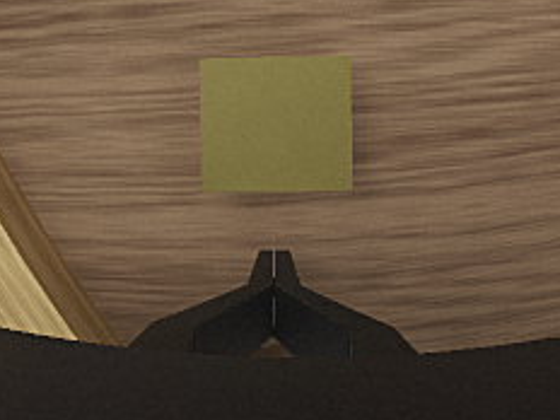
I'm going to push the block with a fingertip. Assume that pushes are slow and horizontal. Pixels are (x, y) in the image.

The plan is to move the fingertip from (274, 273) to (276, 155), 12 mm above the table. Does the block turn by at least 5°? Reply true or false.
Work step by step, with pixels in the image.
In the image, it goes mostly up.
The center of mass is at (276, 121).
The push's line passes through the center of mass.
Pushing up, through the center of mass, slides it with almost no turn.
Answer: false
